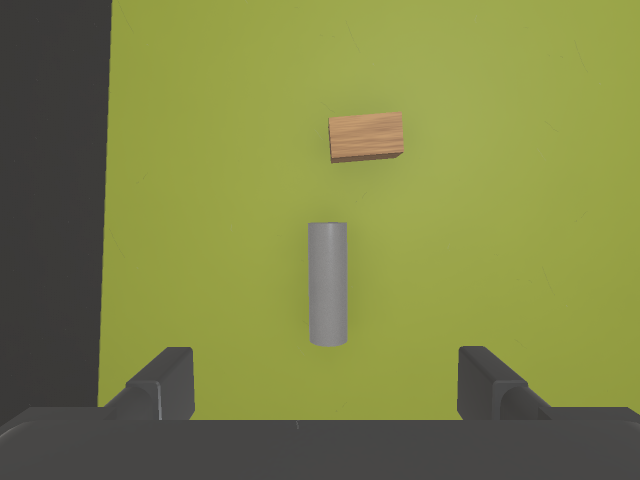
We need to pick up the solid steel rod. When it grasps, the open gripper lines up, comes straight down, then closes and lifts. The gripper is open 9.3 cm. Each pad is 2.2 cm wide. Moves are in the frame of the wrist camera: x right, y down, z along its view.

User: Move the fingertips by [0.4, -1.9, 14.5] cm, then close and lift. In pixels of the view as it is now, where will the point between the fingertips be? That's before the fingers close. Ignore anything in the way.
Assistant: [327, 279]

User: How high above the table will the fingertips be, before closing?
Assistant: 0.6 cm

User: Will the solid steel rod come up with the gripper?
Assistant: Yes.

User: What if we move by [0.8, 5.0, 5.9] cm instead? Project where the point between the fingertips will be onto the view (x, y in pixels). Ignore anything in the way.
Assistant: [339, 429]

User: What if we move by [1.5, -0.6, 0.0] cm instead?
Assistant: [367, 363]

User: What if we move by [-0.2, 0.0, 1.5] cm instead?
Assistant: [318, 364]

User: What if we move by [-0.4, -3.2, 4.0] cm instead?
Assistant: [316, 277]
